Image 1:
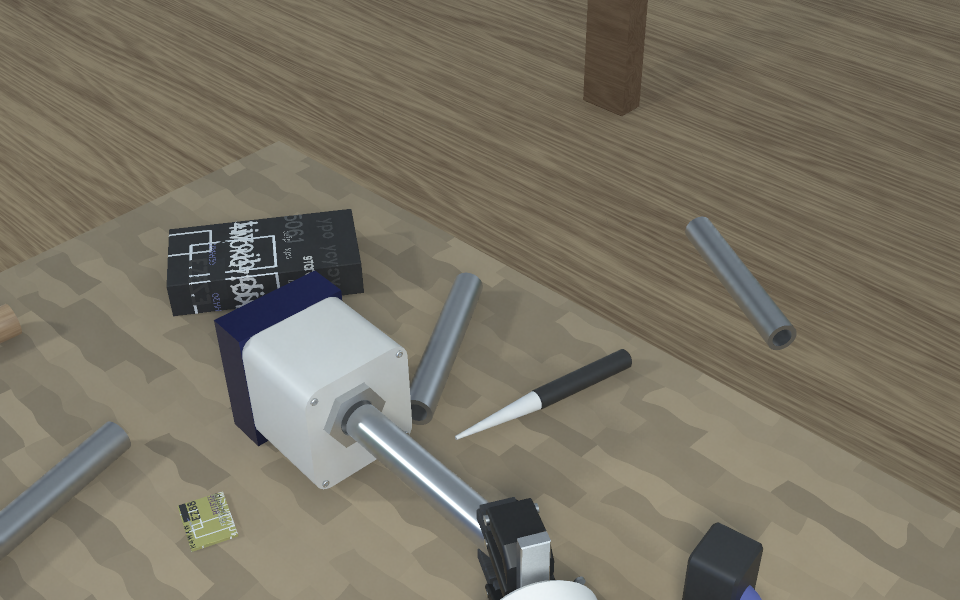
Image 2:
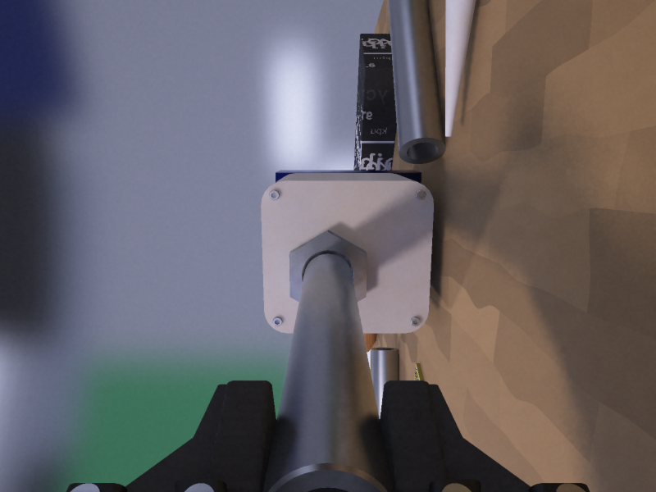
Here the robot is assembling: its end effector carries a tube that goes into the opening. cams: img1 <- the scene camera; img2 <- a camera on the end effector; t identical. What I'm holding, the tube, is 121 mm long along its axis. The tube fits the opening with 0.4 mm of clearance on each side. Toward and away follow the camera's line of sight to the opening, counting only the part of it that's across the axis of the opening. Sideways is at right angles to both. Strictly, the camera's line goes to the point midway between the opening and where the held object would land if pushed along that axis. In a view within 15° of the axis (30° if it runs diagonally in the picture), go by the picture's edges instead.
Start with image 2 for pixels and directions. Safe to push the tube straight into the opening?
Yes. It's lined up and straight, so push it straight in.
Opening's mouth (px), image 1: (358, 417)
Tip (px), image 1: (361, 420)
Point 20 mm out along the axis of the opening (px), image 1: (382, 438)
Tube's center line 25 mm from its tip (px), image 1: (392, 446)
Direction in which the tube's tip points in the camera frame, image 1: [-0.66, -0.45, 0.59]
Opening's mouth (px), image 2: (328, 275)
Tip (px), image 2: (328, 277)
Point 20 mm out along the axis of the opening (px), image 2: (328, 291)
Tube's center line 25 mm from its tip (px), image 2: (328, 297)
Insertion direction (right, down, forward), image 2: [0.00, -0.21, 0.98]
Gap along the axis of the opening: 0.0026 m
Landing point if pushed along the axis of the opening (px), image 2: (328, 275)
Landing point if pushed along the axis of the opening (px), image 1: (358, 417)

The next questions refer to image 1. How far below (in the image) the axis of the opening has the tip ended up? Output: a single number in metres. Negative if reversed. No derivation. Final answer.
-0.0001

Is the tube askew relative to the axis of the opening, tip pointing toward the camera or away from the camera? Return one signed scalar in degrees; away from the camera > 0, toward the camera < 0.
0

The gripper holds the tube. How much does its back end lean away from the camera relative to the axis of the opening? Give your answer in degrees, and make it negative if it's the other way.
0
